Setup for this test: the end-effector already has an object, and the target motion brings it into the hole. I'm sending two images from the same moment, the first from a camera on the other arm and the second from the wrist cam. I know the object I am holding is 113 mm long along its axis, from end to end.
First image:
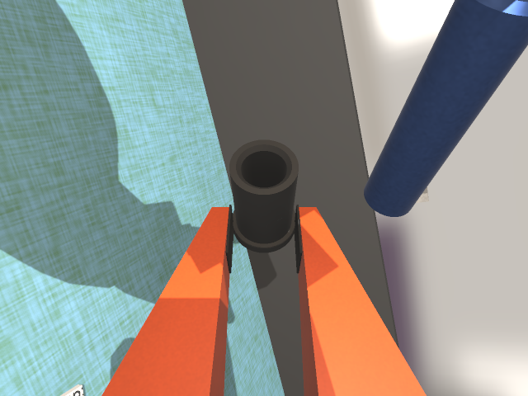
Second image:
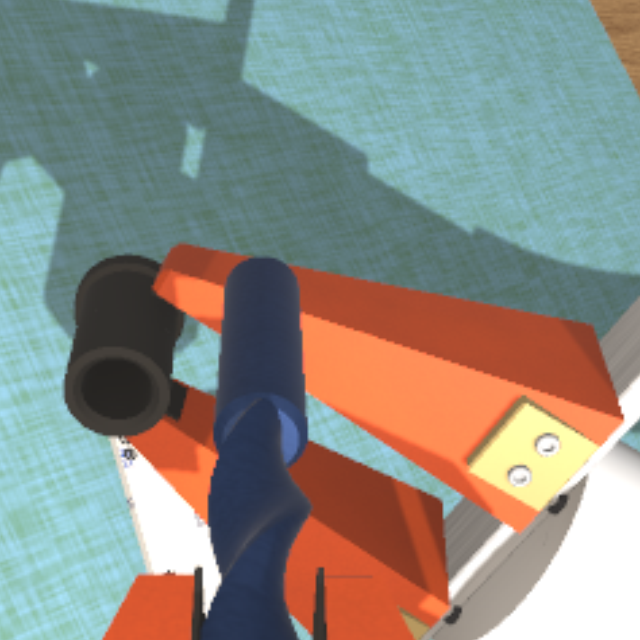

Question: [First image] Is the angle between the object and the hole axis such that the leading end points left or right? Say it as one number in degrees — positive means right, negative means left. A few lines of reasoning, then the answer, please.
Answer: Leading end at [386, 199]
30 mm back along its center line: [442, 104]
If it were straight, that would be at [434, 110]
The difference has a component of 8.5 px right
At about 5.75 px/mm, that's 8.5 / 5.75 = 1.5 mm
Its tail end leans asin(1.5 / 30) = 3° that way, so its leading end points left
Answer: -3

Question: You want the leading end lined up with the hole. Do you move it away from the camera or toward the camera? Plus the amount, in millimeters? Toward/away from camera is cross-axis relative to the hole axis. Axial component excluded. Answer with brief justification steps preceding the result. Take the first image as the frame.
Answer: The first image: leading end at [386, 199], hole at [263, 165]
The second image: leading end at [261, 289], hole at [116, 393]
Let g be the gap along the axis, d the offset away from the first image's camera, and s the offset to the right in the first image
s ≈ 32.8 mm
In the first image it looks -8.4 mm out along the axis: 0.61 g + 0.76 d - 0.22 s = -8.4
In the second image it looks -21.0 mm out along the axis: 0.54 g - 0.47 d - 0.7 s = -21.0
Solving: g = 1.3 mm, d = -2.6 mm
Answer: Away, 2.6 mm

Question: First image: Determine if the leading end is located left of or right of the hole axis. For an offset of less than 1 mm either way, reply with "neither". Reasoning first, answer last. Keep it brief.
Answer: Leading end at [386, 199], hole at [263, 165]
Gap along the axis ≈ 1.2 mm
Pushed straight in, it lands at [385, 201]
Its miss has a component of 126.1 px right
Scale that way ≈ 3.84 px/mm
Offset = 126.1 / 3.84 = 32.8 mm
Answer: Right

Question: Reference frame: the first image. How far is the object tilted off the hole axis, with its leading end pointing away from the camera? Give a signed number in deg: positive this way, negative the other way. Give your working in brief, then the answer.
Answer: If it were straight, the object would be seen about 37° from end-on
It's seen about 42° from end-on
Its tail end leans 42 - 37 = 5° away from the camera, so its leading end points toward the camera
Answer: -5
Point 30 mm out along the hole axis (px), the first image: [263, 74]
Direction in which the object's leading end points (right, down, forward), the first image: [-0.07, 0.59, 0.81]
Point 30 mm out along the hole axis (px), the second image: [99, 495]
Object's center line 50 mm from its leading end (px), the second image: [260, 437]
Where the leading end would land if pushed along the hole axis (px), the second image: [261, 285]

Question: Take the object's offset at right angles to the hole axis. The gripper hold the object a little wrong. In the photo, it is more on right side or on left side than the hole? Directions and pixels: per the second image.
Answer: Right side

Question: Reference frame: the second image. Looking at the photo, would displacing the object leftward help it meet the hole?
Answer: Yes
